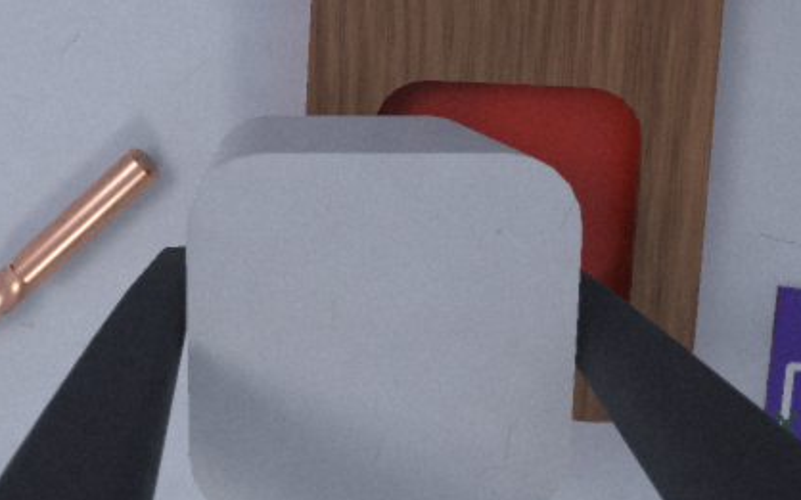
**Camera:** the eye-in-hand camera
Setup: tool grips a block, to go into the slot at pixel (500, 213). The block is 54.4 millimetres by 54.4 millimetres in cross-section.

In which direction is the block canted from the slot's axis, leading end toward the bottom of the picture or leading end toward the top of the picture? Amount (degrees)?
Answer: up, 4°
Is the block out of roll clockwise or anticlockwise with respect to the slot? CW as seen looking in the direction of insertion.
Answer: anticlockwise
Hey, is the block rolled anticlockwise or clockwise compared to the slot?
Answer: anticlockwise
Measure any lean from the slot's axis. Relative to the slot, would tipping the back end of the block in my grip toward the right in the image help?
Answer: No
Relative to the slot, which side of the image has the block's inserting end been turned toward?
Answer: Left
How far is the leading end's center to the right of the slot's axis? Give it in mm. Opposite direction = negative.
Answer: -31.8
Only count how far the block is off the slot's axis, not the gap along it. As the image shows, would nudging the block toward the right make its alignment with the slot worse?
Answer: No
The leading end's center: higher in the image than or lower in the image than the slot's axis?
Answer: lower
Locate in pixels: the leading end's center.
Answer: x=346, y=248
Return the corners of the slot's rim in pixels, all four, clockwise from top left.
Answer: x=376, y=78, x=647, y=89, x=626, y=353, x=362, y=329
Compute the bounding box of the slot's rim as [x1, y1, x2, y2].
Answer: [362, 78, 647, 353]
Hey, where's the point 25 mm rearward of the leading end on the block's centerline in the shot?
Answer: x=360, y=286
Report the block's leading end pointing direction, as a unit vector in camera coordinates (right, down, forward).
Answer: [0.00, -0.13, 0.99]
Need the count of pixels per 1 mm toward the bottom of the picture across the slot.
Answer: 4.7
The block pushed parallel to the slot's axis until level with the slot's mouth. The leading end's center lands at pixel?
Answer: x=349, y=238
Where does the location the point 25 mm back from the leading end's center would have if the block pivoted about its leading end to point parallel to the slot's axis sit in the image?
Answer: x=339, y=276
